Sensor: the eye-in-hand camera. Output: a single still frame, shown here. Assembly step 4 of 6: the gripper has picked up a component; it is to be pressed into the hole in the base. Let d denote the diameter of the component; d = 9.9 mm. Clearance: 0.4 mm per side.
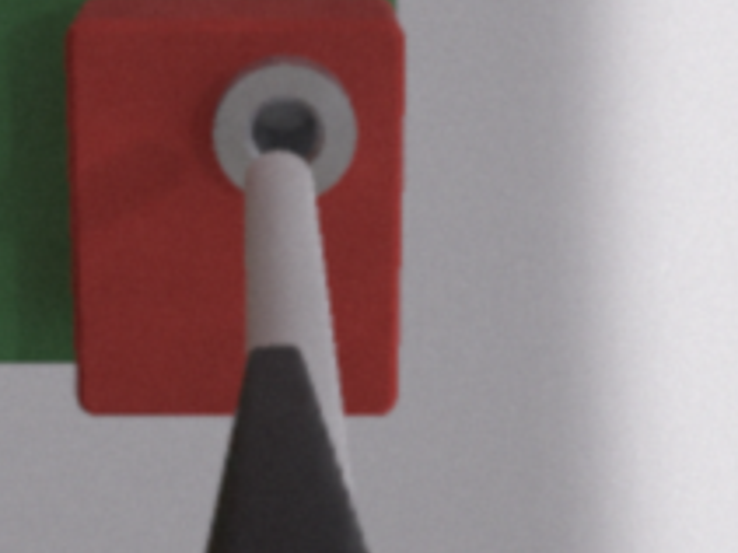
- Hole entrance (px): (285, 134)
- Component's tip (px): (278, 183)
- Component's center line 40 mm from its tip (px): (287, 305)
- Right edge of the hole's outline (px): (318, 134)
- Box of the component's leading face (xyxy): [244, 151, 312, 214]
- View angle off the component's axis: 22 degrees
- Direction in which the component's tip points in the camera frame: [-0.01, -0.34, 0.94]
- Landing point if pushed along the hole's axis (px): (276, 132)
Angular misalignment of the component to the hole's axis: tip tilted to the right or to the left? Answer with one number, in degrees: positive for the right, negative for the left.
-1
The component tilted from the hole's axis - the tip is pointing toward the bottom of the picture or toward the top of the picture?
Up
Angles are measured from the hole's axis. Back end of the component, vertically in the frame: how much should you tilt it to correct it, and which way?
5°, up
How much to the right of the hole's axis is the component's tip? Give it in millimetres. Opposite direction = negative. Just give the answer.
-1
